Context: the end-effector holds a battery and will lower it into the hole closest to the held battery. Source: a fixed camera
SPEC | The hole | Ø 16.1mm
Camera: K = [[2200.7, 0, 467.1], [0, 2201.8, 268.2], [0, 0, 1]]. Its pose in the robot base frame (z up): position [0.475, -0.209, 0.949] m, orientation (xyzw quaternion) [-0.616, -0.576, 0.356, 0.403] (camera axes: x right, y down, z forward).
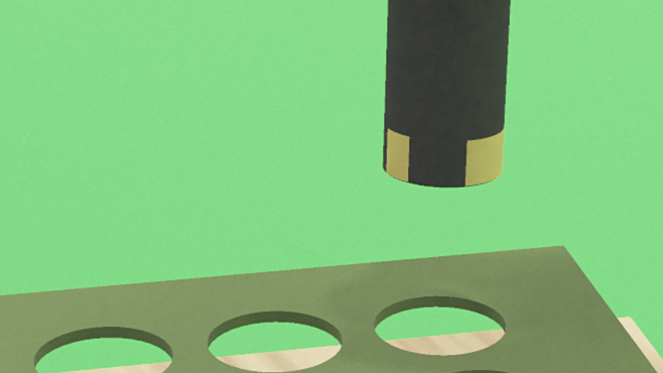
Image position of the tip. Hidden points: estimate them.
(442, 171)
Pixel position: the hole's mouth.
(439, 324)
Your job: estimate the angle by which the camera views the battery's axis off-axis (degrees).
73
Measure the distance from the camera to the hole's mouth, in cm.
26.7 cm
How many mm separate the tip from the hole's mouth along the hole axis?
19 mm
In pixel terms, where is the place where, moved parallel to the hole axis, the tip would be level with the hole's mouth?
(439, 311)
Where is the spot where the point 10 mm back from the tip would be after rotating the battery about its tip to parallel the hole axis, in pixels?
(443, 92)
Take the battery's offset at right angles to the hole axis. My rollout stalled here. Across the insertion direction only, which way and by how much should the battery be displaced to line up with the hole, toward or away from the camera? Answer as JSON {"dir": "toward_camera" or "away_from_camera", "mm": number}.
{"dir": "toward_camera", "mm": 4}
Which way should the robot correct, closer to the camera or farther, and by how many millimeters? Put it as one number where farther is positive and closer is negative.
-4 mm
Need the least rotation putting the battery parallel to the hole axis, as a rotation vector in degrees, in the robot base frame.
[1, 5, 0]
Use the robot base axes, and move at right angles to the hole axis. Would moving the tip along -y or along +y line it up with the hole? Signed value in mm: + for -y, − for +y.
0
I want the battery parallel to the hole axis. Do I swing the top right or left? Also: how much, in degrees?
1 degree left
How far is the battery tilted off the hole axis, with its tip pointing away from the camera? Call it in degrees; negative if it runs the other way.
-5
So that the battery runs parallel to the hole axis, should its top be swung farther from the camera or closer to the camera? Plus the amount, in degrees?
5 degrees closer
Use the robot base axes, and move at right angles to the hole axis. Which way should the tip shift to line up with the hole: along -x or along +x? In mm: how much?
4 mm +x
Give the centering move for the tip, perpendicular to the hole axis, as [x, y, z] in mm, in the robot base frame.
[3.8, -0.2, 0.0]
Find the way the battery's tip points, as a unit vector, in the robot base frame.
[0.09, -0.02, -1.00]
